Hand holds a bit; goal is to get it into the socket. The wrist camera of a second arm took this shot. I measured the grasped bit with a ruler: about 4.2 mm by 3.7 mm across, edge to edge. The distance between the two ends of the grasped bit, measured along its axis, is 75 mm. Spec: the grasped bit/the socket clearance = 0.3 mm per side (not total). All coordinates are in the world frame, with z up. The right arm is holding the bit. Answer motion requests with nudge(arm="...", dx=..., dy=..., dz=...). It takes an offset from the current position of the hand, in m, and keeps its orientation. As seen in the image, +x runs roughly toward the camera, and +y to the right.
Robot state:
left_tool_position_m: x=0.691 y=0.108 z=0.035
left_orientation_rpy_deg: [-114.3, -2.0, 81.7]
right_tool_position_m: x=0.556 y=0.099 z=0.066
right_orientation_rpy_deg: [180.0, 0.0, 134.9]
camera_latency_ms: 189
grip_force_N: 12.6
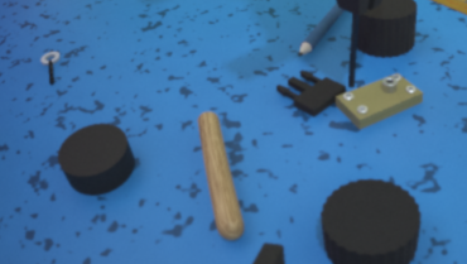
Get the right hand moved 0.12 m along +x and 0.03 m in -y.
nudge(arm="right", dx=0.120, dy=-0.030, dz=0.000)
